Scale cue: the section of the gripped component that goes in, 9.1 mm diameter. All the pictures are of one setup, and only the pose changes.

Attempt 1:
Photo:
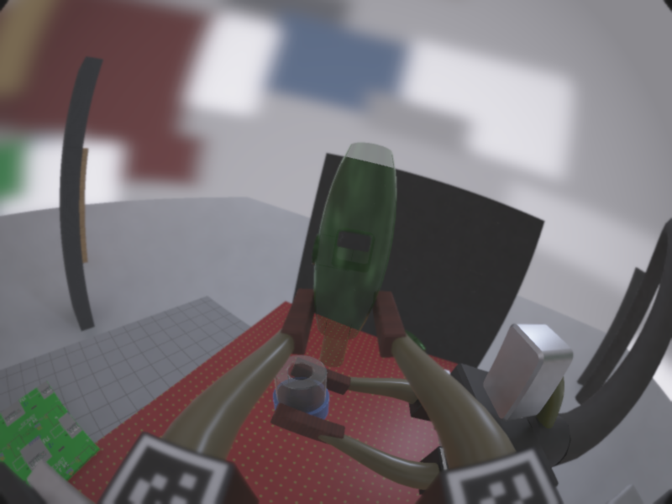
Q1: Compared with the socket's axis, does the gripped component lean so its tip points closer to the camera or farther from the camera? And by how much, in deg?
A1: Closer, 6.1 degrees

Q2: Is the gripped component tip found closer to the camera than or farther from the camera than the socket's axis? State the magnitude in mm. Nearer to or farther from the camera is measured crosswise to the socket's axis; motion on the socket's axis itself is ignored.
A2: Closer, 1.3 mm

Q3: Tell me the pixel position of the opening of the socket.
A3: (300, 370)

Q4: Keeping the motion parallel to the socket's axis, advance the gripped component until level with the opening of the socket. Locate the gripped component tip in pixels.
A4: (330, 373)

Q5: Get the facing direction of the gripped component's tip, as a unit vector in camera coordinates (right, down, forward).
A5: [-0.18, 0.97, 0.14]

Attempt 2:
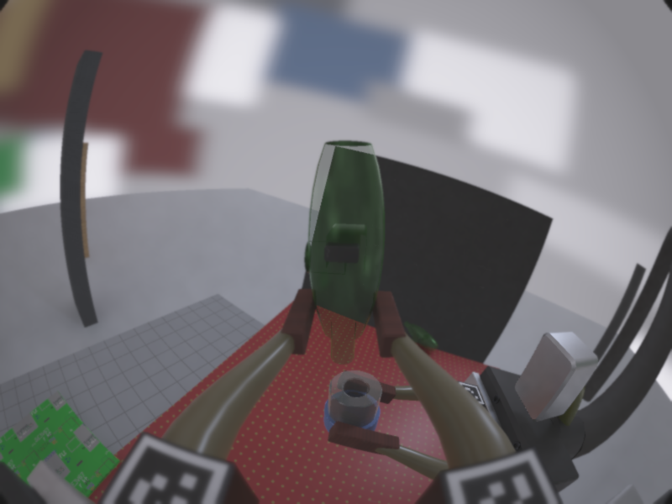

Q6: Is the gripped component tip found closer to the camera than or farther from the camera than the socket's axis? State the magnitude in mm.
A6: Farther, 6.0 mm

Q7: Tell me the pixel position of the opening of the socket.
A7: (355, 387)

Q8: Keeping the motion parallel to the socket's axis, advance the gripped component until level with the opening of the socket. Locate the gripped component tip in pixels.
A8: (340, 375)

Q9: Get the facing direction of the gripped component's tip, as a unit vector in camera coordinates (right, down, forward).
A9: [-0.02, 0.96, 0.29]

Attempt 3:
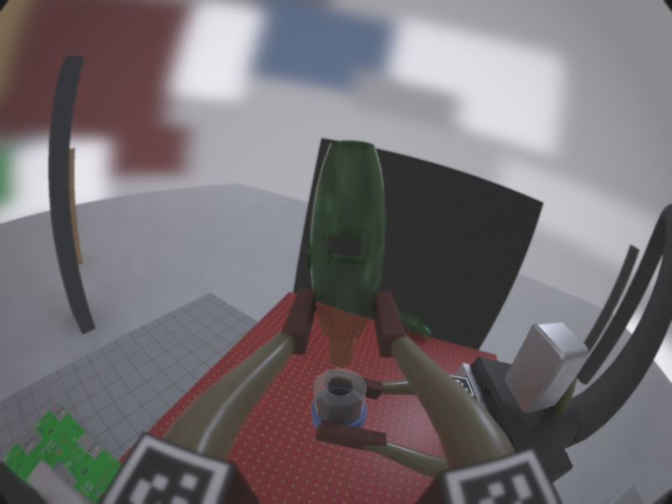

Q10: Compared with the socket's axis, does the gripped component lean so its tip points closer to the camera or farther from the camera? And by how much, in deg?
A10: Closer, 7.2 degrees

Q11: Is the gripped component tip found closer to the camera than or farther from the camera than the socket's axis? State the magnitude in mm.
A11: Farther, 3.9 mm

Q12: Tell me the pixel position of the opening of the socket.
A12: (340, 385)

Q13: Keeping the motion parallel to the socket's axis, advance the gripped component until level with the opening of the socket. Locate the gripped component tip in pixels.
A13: (339, 378)

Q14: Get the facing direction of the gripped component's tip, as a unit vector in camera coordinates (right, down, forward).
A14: [-0.05, 0.98, 0.21]
